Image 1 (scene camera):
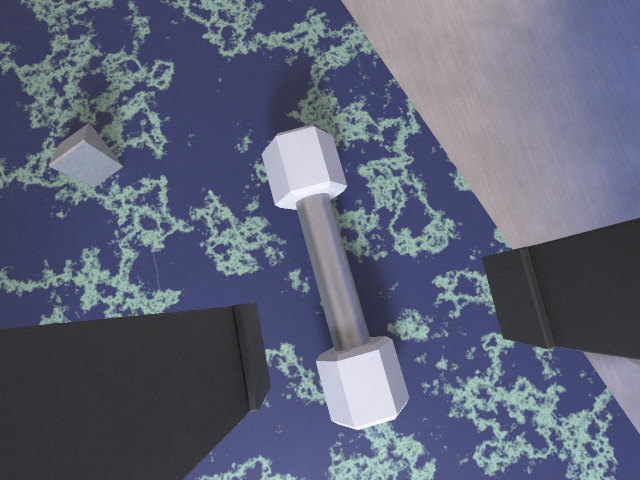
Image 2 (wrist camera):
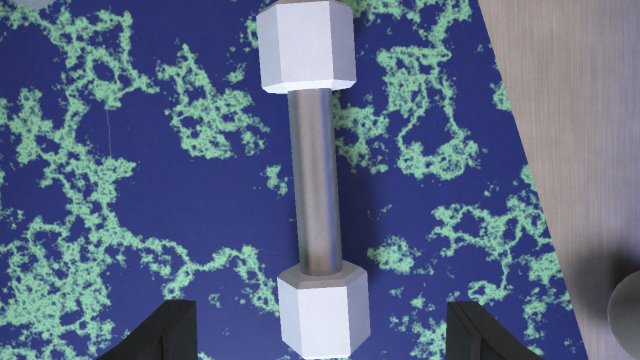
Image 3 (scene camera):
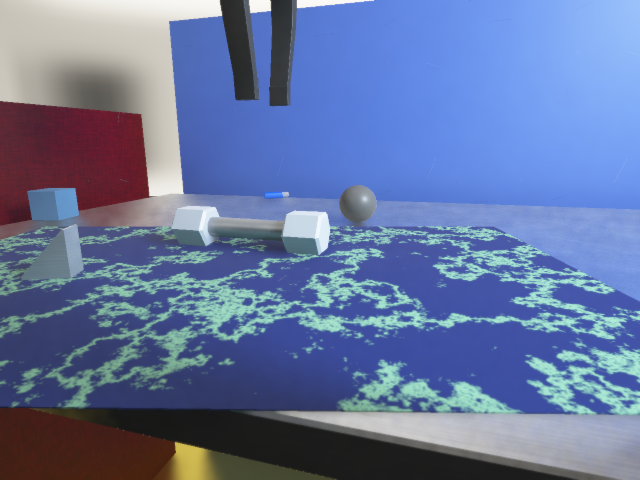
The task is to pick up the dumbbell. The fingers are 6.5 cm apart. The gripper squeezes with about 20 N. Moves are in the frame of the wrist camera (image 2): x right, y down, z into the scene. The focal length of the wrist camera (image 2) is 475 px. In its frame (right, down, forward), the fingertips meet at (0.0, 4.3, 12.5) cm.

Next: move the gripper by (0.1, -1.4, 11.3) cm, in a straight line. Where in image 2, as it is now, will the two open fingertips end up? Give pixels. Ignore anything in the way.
(256, 237) and (386, 237)

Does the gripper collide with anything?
No.

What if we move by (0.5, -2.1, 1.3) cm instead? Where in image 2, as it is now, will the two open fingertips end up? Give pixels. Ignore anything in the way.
(227, 254) and (452, 255)
